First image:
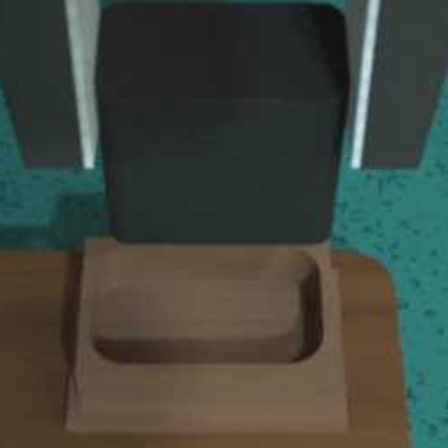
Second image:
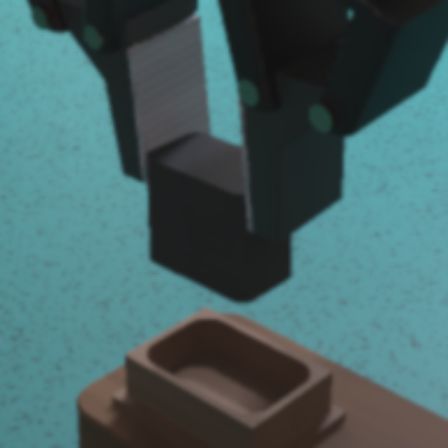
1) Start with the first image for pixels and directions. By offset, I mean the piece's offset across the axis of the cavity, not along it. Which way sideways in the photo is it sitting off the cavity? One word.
right
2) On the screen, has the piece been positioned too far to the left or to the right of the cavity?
It has been positioned too far to the right.
